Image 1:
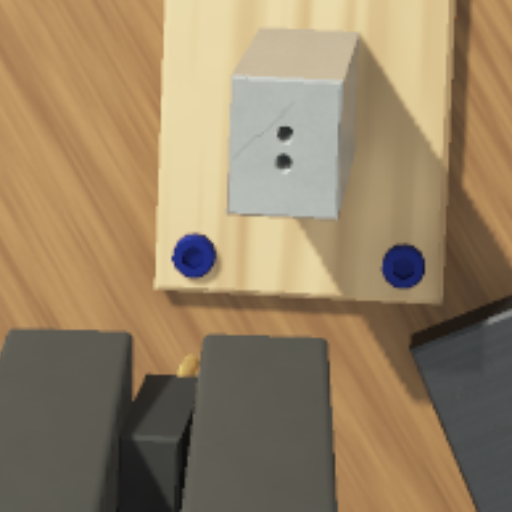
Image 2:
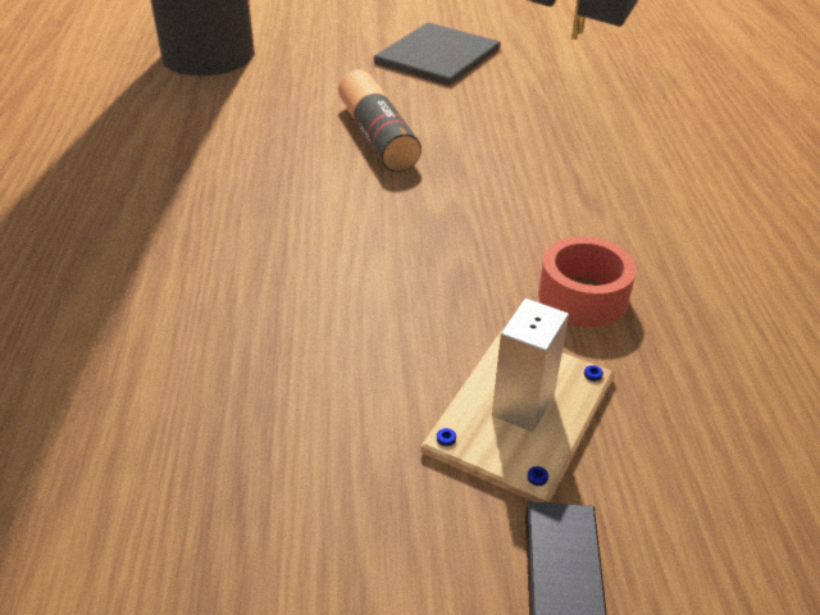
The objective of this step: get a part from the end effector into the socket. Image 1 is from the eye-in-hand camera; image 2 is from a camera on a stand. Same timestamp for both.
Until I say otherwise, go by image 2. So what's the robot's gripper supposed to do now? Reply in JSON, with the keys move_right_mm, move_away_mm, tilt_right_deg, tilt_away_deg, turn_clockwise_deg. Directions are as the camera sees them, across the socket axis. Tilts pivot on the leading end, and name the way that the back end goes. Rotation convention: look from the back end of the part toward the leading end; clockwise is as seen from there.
{"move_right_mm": 0.2, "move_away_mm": 0.2, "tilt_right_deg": 0, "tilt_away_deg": 0, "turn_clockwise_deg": 0}
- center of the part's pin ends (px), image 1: (190, 384)
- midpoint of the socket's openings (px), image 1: (284, 148)
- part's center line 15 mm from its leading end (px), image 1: (163, 452)
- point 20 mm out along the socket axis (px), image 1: (268, 189)
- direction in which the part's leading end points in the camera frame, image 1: [0.04, -0.04, 1.00]
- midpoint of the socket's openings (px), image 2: (535, 322)
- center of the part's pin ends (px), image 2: (577, 35)
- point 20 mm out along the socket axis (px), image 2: (543, 266)
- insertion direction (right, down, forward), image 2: [-0.01, 0.75, 0.66]
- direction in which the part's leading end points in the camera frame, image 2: [-0.01, 0.75, 0.66]
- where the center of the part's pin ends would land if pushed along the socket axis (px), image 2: (534, 323)
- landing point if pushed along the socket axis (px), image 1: (283, 150)
